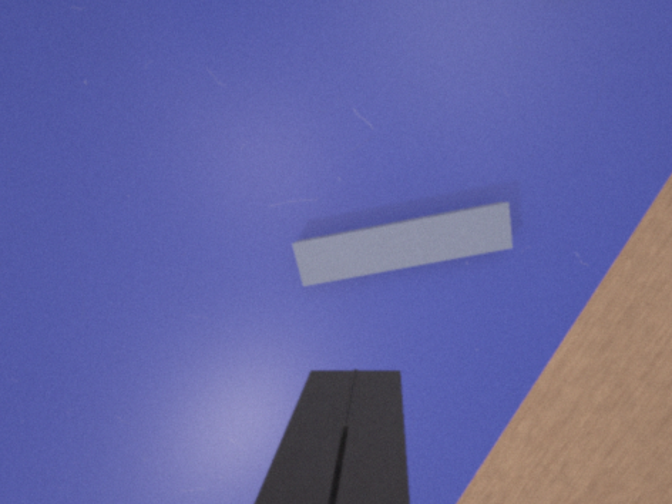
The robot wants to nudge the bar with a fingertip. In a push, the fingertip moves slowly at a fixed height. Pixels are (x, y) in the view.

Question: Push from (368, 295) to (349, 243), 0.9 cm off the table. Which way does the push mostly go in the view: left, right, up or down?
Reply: up

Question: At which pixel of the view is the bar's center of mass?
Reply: (402, 244)

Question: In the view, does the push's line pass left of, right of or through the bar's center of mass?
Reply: Left of it

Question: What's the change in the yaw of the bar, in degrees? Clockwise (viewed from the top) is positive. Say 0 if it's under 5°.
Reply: 20
